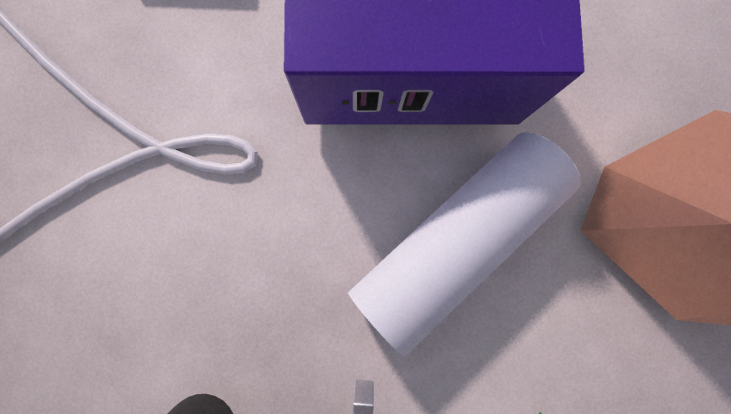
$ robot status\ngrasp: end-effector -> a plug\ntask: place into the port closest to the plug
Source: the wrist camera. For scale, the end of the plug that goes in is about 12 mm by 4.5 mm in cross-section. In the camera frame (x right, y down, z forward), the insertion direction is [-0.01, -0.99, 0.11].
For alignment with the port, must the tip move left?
no

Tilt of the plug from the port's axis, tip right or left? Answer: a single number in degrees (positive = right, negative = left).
5

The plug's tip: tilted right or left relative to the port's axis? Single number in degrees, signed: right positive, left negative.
5

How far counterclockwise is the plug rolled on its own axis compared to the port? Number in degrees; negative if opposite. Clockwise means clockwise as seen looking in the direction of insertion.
2

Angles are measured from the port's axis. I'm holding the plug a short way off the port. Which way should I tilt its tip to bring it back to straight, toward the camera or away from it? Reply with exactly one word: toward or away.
away

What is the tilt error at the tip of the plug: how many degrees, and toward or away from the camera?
7° toward the camera

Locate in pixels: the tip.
[363, 391]

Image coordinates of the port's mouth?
[367, 101]

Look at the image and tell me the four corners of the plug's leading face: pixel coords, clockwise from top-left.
[355, 378], [373, 380], [373, 405], [352, 403]

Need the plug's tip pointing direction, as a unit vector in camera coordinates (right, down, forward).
[0.07, -1.00, -0.02]

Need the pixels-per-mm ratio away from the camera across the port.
1.5

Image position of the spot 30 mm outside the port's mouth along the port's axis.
[368, 224]

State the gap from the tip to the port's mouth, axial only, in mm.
68.0

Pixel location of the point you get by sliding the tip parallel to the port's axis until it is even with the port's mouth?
[361, 102]
